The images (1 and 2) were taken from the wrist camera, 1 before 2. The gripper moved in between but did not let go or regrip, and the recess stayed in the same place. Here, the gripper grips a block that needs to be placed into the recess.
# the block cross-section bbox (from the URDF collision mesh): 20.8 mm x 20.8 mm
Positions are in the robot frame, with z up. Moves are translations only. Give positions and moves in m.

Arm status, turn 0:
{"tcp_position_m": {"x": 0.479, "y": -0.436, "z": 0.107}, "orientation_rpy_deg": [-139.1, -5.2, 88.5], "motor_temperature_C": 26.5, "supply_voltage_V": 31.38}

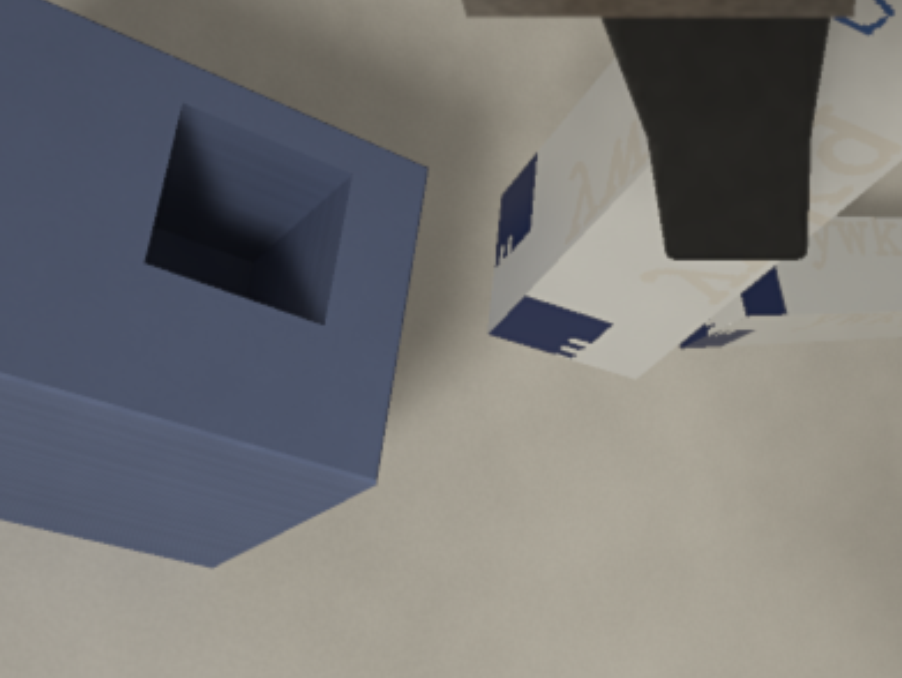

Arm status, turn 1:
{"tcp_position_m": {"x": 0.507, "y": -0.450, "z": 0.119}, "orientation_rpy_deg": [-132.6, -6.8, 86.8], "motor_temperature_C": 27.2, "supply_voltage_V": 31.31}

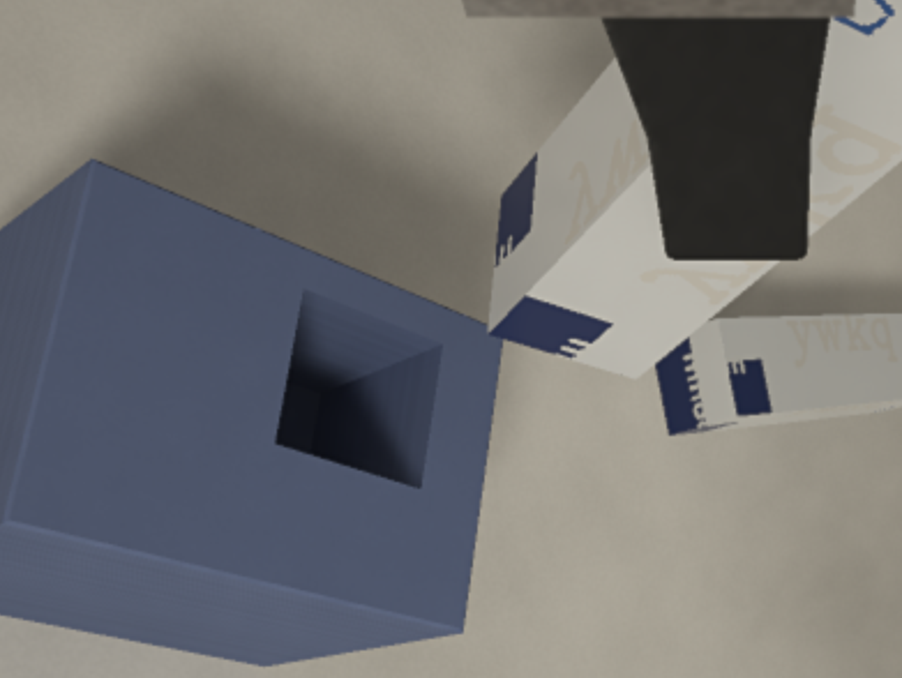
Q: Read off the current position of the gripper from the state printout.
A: {"x": 0.507, "y": -0.450, "z": 0.119}
